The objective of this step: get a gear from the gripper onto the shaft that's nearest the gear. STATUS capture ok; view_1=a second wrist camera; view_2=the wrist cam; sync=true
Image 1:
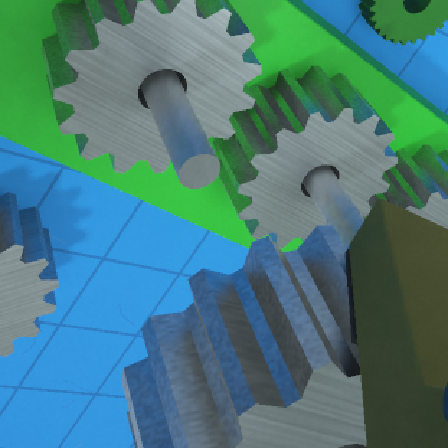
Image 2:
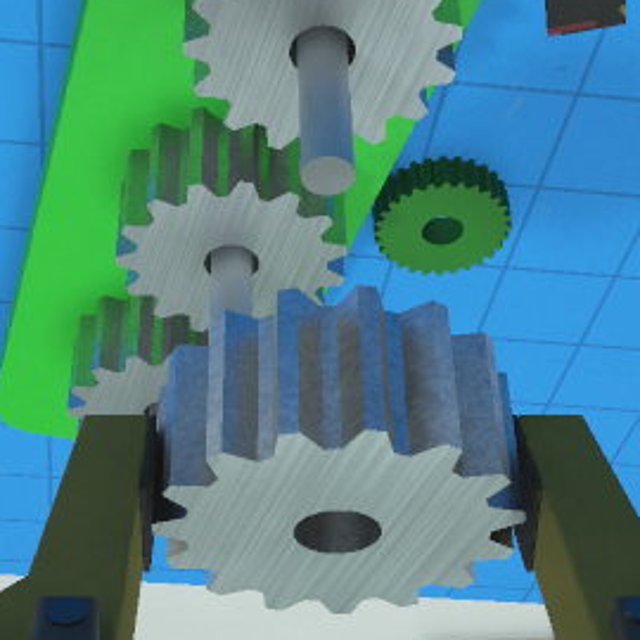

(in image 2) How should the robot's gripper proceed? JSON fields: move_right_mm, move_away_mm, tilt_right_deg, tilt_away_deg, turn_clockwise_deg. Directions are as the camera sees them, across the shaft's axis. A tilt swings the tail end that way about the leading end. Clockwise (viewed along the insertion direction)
{"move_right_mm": 0.7, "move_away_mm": -0.3, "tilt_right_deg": 0, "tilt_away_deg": 0, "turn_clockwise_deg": 0}
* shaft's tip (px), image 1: (199, 171)
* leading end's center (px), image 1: (276, 344)
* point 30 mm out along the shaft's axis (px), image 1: (248, 278)
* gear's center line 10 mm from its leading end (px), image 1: (299, 397)
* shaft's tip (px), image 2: (327, 176)
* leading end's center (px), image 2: (332, 395)
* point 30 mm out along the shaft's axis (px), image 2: (334, 319)
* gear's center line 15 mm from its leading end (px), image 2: (335, 485)
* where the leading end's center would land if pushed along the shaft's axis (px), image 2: (323, 177)
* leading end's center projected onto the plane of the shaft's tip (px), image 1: (199, 174)
